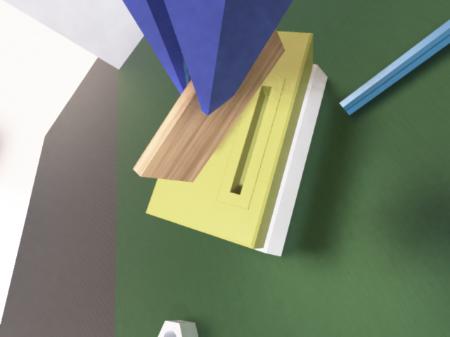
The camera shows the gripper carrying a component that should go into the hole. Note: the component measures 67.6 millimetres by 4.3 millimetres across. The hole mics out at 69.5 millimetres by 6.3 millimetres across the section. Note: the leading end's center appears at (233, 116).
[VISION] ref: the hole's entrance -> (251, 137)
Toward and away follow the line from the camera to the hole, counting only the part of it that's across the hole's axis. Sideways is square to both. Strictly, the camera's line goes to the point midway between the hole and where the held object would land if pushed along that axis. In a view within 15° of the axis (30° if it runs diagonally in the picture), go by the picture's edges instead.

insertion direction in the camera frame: [0.28, 0.25, 0.93]
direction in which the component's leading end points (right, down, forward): [0.39, 0.10, 0.91]
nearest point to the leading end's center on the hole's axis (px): (230, 99)
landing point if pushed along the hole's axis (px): (254, 151)
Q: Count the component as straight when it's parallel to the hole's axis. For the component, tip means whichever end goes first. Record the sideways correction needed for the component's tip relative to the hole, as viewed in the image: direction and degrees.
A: Left, 10°
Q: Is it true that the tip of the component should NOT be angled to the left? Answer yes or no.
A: no
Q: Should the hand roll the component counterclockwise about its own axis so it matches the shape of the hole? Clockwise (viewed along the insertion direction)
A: yes
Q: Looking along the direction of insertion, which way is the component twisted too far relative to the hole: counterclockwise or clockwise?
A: clockwise
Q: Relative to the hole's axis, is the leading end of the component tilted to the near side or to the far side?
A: far side
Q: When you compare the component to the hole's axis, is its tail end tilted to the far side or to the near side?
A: near side
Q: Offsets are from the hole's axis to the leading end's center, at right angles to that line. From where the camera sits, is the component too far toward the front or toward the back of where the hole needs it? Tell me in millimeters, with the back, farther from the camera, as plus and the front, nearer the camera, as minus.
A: -8.4 mm
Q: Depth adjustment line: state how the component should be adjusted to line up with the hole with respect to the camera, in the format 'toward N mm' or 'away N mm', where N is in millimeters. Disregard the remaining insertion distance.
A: away 8.4 mm
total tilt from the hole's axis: 11°
